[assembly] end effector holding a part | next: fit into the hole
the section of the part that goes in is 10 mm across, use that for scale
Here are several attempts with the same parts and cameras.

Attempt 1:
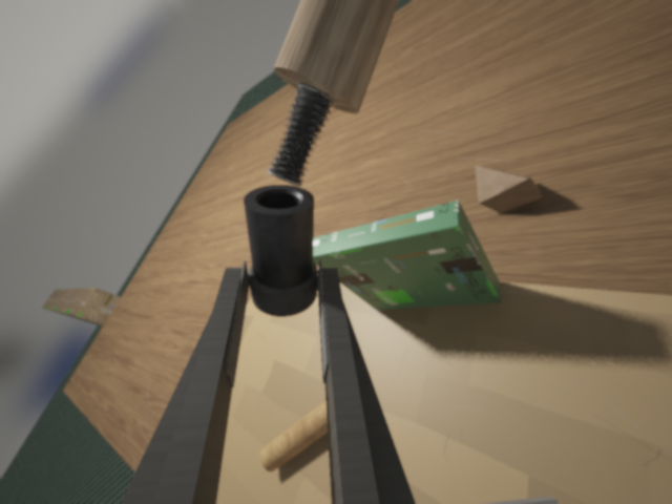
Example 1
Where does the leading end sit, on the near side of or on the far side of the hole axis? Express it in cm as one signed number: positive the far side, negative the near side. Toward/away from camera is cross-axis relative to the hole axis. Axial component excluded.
+0.4

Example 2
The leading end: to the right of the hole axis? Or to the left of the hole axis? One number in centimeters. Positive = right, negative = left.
+0.2

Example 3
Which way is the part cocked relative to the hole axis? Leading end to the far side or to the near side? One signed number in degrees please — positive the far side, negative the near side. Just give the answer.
-14.8
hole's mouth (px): (279, 198)

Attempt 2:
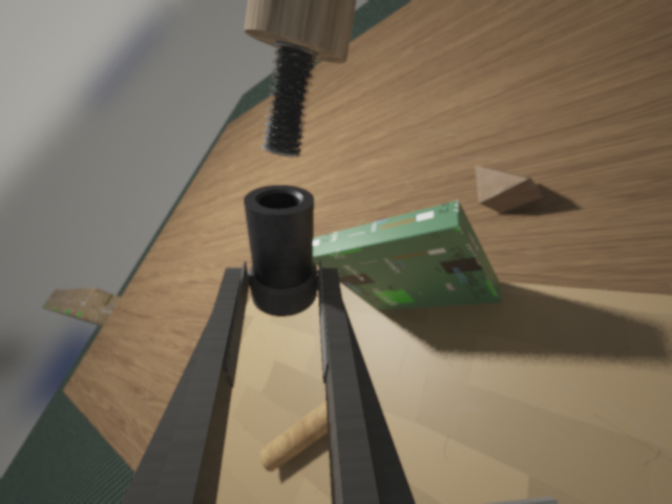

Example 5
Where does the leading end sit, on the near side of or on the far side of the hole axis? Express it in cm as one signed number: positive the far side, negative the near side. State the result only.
+0.4

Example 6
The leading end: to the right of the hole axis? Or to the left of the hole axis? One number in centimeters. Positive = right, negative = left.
+0.1

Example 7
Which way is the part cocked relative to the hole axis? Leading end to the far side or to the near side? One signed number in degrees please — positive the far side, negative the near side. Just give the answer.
-7.4
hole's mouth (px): (279, 198)

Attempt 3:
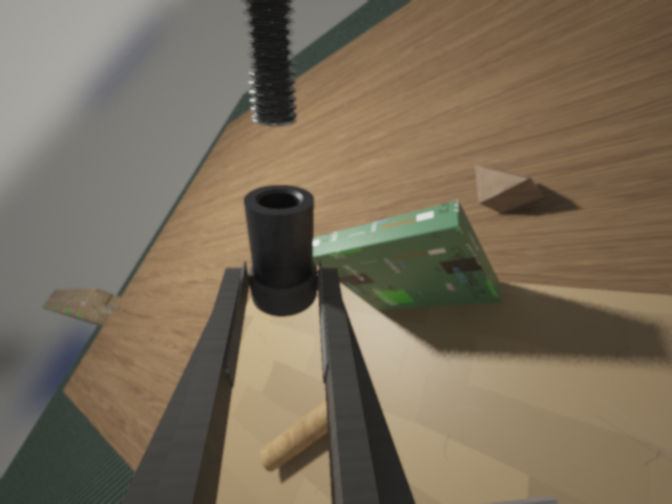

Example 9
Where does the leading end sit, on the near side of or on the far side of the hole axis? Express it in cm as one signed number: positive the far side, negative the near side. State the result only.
0.0

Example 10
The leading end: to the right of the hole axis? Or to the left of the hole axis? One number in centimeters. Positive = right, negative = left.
0.0

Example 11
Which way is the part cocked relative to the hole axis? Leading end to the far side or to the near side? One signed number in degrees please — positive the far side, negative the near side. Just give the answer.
0.0
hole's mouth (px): (279, 198)

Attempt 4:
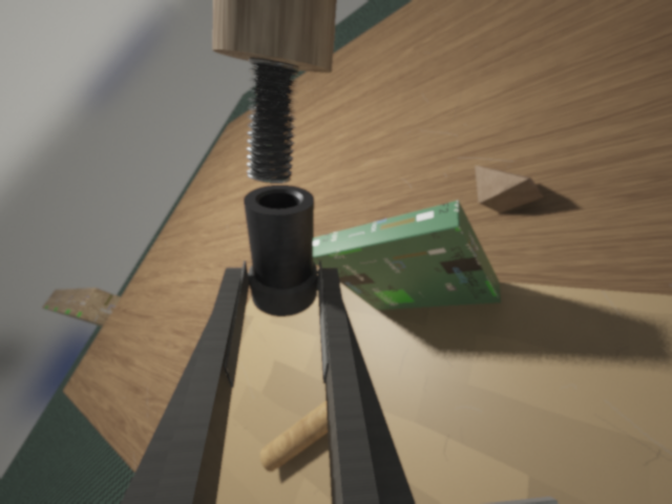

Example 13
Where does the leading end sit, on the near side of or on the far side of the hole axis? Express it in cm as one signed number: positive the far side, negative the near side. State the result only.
-0.6

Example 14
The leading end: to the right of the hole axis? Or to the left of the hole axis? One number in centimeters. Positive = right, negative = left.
-0.2

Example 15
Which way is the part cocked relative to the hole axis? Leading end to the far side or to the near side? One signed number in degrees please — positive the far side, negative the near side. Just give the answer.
-6.9
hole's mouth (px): (279, 198)

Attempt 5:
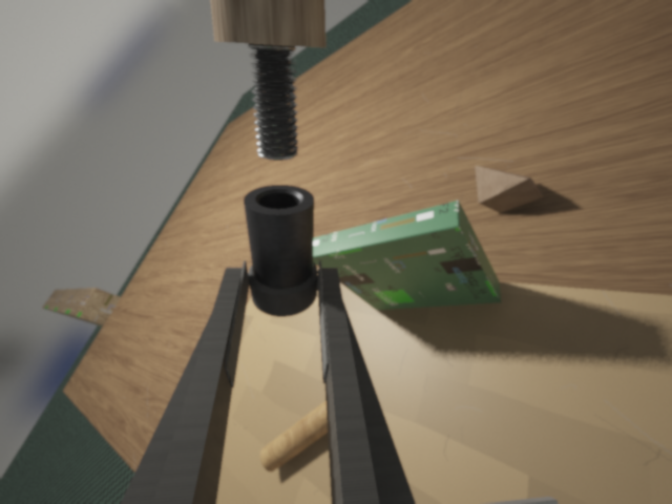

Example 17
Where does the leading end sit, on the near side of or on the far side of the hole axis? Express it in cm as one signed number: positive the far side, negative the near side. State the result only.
+0.3

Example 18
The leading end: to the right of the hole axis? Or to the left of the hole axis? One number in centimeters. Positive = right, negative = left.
0.0

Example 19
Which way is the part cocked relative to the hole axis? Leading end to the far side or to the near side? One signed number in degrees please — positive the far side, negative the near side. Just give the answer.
-0.7
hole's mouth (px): (279, 198)

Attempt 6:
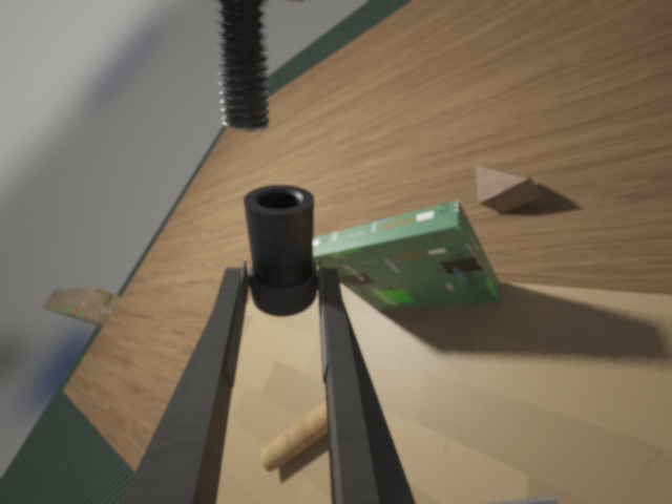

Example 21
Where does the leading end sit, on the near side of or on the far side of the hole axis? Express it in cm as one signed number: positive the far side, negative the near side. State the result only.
-0.1

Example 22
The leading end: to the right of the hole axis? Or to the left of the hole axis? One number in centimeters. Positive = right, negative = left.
-0.6

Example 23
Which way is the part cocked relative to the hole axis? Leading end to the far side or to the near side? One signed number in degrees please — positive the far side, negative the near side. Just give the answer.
+2.3
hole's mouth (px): (279, 198)

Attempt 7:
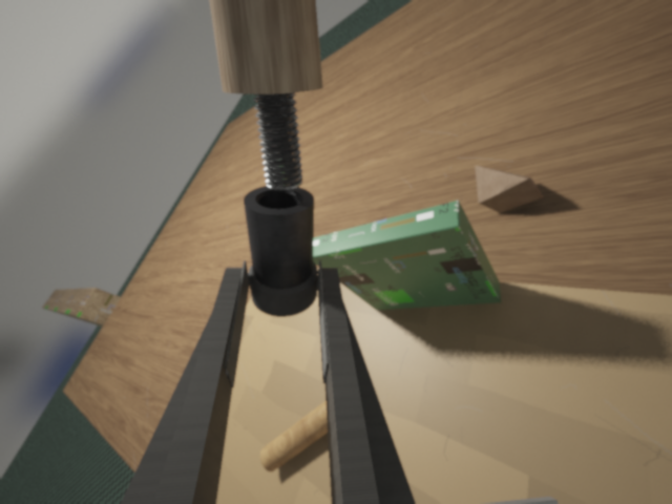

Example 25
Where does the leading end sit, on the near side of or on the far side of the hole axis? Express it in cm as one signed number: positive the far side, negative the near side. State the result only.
+0.4

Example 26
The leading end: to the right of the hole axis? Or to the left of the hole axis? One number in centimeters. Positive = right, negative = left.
+0.2

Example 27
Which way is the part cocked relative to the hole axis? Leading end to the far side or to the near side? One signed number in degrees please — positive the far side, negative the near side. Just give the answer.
-2.4
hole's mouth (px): (279, 198)

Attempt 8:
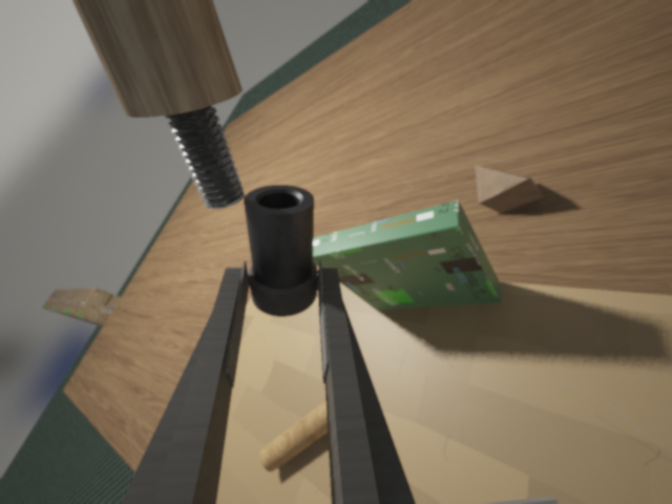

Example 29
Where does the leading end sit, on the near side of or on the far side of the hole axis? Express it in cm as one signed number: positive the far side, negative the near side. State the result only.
-0.1

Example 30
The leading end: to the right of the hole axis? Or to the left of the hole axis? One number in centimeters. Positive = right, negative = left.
-1.3

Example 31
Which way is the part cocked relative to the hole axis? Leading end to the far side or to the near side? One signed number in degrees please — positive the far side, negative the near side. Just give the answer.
+2.0
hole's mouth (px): (279, 198)
